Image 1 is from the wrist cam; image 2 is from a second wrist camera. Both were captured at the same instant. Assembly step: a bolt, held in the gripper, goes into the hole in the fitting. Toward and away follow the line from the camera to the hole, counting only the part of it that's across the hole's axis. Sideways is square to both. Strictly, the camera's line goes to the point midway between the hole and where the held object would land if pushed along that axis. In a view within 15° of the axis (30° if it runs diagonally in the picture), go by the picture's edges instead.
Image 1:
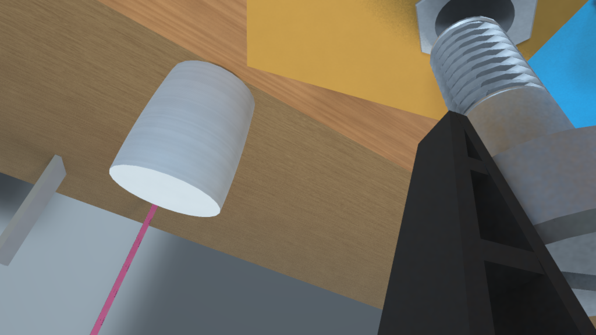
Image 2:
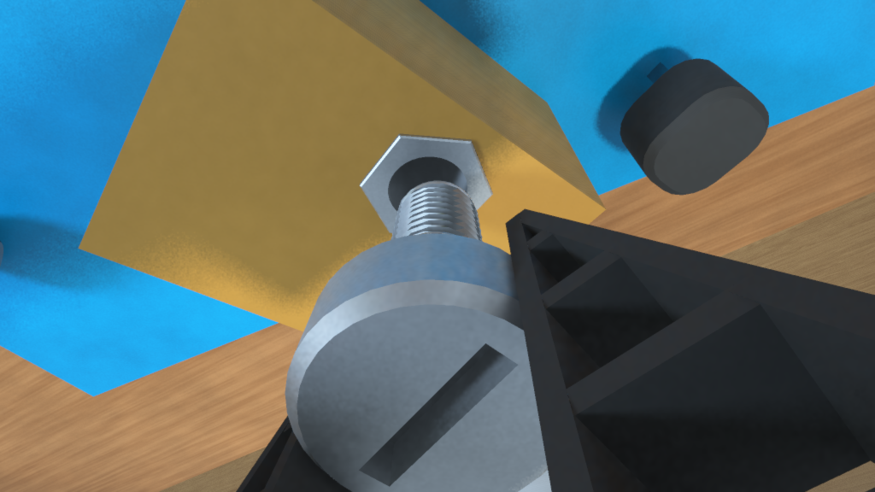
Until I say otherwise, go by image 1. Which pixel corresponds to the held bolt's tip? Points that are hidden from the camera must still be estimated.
(465, 49)

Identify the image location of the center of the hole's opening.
(473, 22)

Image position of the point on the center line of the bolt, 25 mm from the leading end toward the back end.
(495, 105)

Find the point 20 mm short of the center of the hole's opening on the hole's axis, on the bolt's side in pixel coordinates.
(472, 73)

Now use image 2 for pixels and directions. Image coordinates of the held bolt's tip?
(437, 217)

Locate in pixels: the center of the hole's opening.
(427, 191)

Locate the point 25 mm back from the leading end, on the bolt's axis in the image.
(436, 263)

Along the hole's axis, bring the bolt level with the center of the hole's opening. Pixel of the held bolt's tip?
(434, 197)

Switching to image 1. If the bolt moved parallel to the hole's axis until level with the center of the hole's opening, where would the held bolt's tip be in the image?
(465, 29)

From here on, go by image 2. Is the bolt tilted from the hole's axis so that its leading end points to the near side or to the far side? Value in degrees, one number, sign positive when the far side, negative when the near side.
17.0

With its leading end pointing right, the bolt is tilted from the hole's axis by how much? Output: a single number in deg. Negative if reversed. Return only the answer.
3.5

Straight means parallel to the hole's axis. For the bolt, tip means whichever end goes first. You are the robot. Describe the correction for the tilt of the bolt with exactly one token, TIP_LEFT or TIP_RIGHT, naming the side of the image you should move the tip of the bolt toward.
TIP_LEFT

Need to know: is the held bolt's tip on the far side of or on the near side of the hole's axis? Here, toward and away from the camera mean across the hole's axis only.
Far side

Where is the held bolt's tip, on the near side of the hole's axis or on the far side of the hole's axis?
Far side
